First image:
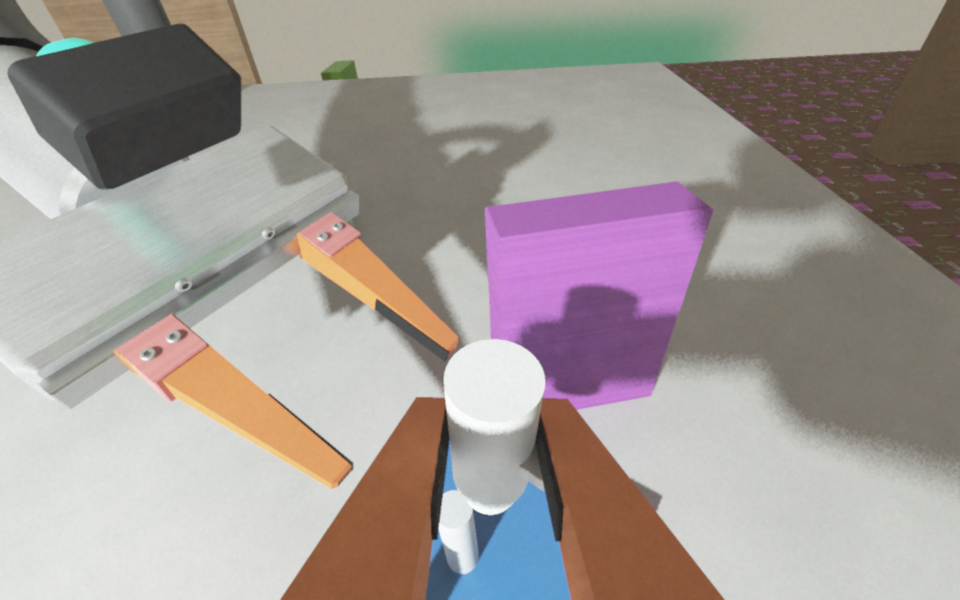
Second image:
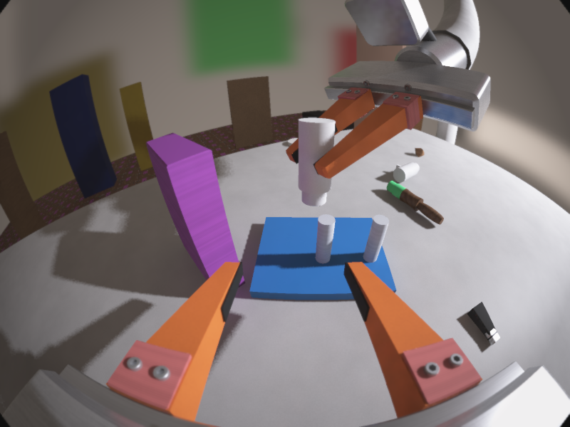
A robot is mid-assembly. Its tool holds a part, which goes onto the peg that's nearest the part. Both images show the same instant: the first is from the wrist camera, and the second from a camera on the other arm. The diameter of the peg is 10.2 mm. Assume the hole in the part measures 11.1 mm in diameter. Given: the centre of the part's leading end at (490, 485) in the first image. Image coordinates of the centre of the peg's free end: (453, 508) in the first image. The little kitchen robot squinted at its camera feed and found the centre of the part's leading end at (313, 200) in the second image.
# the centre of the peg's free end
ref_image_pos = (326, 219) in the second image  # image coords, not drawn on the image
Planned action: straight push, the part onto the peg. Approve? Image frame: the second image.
No. Tilt the part's top 4.2° toward the viewer, pivoting on its leading end. Move the part 8.3 mm to the right and 6.4 mm toward the viewer. Then slide it straight on.
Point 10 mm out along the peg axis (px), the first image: (450, 491)
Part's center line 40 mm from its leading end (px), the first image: (493, 398)
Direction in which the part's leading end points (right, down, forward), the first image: [0.01, 0.73, 0.69]
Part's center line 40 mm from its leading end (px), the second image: (316, 133)
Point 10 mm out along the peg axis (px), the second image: (327, 205)
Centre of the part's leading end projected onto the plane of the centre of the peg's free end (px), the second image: (313, 212)
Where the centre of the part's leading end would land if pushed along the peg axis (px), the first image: (491, 500)

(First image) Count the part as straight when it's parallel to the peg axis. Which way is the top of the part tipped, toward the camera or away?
toward

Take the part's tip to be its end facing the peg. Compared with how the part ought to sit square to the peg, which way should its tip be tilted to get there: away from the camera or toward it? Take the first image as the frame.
Toward it

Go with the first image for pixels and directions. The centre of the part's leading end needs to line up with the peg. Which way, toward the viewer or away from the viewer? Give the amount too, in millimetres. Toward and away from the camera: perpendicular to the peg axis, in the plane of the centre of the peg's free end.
Toward, 0.5 mm

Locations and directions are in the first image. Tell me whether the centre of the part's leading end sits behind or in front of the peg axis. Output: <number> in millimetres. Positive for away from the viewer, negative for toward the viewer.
0.5
